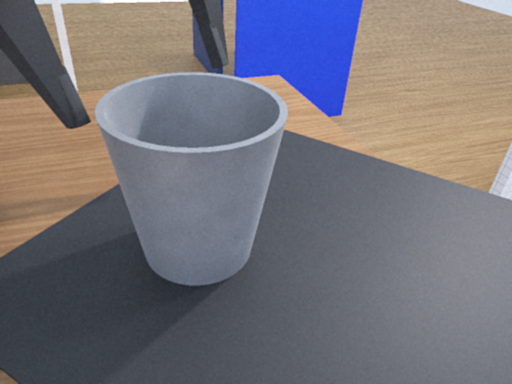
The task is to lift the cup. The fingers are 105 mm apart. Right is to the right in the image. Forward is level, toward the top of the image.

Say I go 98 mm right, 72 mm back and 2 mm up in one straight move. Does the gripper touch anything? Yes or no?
Yes
